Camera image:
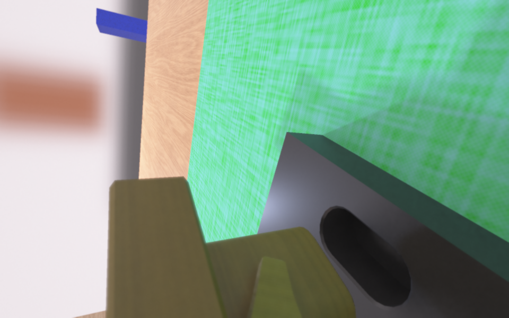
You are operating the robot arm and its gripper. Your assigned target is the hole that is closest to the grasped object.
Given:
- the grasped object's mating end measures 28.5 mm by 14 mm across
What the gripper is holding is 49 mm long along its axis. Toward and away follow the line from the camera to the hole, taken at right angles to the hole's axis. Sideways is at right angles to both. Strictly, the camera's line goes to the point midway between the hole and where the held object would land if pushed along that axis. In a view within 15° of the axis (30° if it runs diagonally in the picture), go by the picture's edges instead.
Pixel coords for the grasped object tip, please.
(321, 274)

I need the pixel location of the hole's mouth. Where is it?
(357, 252)

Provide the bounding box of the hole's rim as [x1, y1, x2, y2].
[321, 208, 408, 307]

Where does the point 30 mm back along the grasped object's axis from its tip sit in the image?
(212, 305)

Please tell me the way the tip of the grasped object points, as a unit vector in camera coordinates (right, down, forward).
[0.90, -0.03, 0.44]

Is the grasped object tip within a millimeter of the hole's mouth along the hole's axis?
no

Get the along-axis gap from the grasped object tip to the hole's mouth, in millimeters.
11.5 mm

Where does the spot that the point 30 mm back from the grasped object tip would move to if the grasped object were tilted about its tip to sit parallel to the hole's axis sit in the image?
(214, 301)

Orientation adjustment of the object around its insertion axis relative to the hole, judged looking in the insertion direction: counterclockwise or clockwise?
counterclockwise

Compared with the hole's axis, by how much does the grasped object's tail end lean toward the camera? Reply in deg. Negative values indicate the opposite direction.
-3

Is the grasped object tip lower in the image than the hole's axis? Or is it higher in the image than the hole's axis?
lower

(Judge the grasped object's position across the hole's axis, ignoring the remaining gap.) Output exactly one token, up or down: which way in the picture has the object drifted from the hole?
down

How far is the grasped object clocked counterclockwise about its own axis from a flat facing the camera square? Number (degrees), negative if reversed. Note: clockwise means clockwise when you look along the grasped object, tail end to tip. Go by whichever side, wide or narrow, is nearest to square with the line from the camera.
22

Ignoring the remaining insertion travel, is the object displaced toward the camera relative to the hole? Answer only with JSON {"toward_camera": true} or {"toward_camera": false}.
{"toward_camera": false}

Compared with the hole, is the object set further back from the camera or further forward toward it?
Further back

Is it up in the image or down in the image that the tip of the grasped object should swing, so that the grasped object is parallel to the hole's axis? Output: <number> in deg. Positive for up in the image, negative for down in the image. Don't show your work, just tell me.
-1
